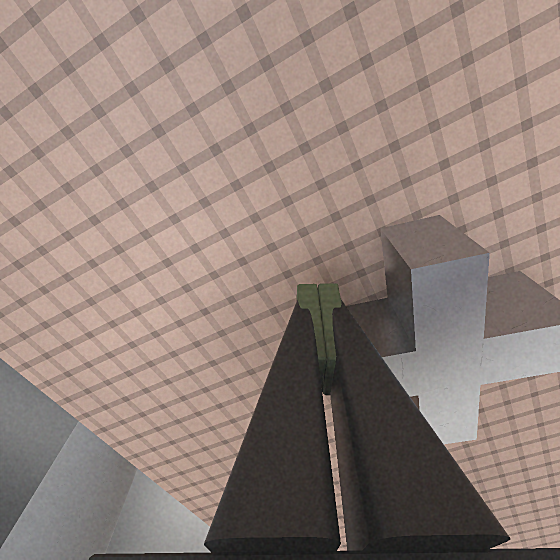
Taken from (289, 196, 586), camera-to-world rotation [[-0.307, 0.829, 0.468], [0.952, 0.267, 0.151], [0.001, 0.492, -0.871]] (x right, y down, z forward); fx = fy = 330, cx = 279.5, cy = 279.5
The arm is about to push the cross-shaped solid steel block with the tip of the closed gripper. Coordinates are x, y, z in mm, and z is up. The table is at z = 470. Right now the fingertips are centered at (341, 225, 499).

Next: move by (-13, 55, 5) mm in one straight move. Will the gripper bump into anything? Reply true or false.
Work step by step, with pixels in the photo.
Path of the gripper's tip: (315, 303) to (497, 325)
Height above the table: 29 mm to 34 mm
After 22 mm, a finger hits the cross-shaped solid steel block at (412, 296).
Answer: true
